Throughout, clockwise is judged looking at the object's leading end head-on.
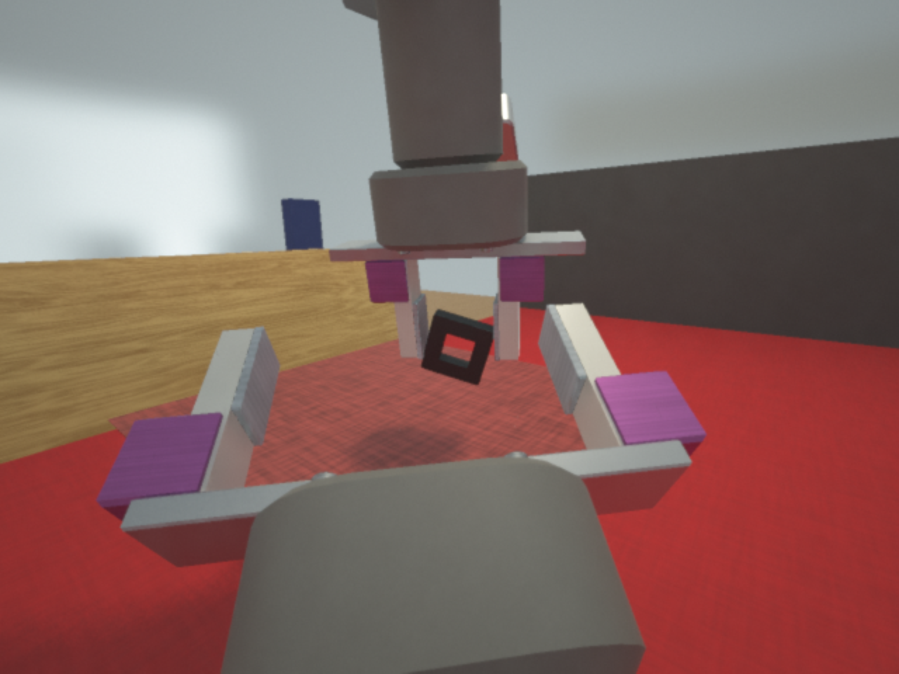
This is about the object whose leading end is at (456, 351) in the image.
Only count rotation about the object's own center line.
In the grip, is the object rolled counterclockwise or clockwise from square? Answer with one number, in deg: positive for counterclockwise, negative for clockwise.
-18
